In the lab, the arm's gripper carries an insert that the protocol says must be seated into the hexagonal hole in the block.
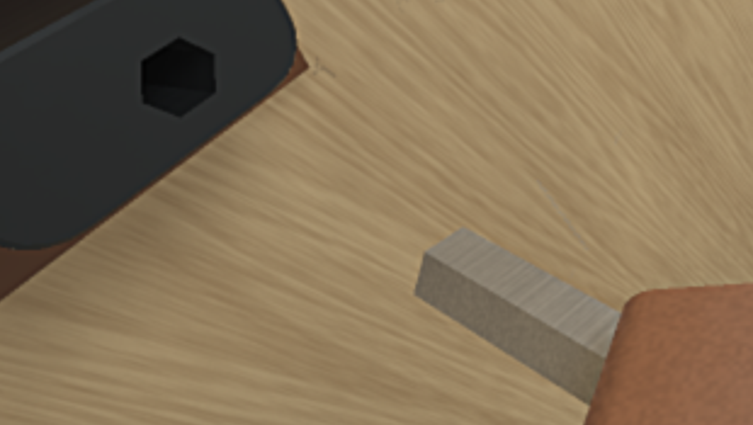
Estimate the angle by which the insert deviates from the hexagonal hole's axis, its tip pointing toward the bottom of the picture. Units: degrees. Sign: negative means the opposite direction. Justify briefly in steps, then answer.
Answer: Tip at (451, 266)
20 mm back along its center line: (560, 331)
If it were straight, that would be at (587, 292)
The difference has a component of 40.0 px toward the bottom of the picture
At about 9.05 px/mm, that's 40.0 / 9.05 = 4.4 mm
Its rear end leans asin(4.4 / 20) = 13° that way, so its tip points toward the top of the picture
=> -13
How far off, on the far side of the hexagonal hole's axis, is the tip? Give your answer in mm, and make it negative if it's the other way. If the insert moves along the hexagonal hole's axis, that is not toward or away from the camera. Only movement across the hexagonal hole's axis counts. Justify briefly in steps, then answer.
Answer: Tip at (451, 266), hexagonal hole at (179, 77)
Gap along the axis ≈ 45.4 mm
Pushed straight in, it lands at (191, 217)
Its miss has a component of 57.8 px to the far side
Scale that way ≈ 7.08 px/mm
Offset = 57.8 / 7.08 = 8.2 mm
=> 8.2
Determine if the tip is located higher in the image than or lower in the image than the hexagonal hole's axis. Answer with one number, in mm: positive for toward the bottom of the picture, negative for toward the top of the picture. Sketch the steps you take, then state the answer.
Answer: Tip at (451, 266), hexagonal hole at (179, 77)
Gap along the axis ≈ 45.4 mm
Pushed straight in, it lands at (191, 217)
Its miss has a component of 138.6 px toward the bottom of the picture
Scale that way ≈ 7.47 px/mm
Offset = 138.6 / 7.47 = 18.6 mm
=> 18.6
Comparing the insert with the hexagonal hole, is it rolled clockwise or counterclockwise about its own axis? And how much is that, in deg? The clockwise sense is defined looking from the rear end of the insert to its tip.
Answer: 8 degrees clockwise
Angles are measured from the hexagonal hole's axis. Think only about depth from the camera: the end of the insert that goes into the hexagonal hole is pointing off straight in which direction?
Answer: Away from the camera
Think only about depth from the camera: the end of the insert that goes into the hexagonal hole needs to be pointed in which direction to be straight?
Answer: Toward the camera
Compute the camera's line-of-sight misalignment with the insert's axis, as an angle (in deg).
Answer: 45
